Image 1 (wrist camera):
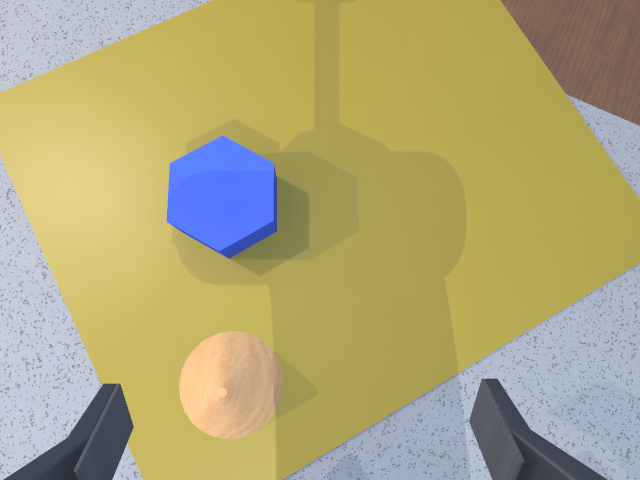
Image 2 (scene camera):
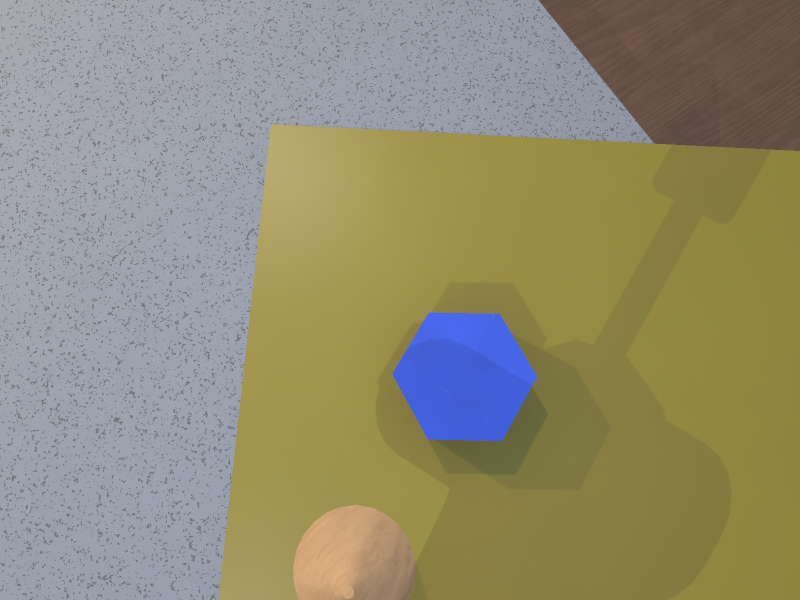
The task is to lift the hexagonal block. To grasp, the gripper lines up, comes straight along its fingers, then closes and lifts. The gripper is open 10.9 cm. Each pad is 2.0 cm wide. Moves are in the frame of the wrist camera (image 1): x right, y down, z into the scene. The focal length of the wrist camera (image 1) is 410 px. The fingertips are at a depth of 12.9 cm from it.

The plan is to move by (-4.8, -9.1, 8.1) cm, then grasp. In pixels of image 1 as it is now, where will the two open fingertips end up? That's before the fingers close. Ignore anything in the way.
(107, 160) and (322, 162)

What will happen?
The fingers miss it, and close on air.
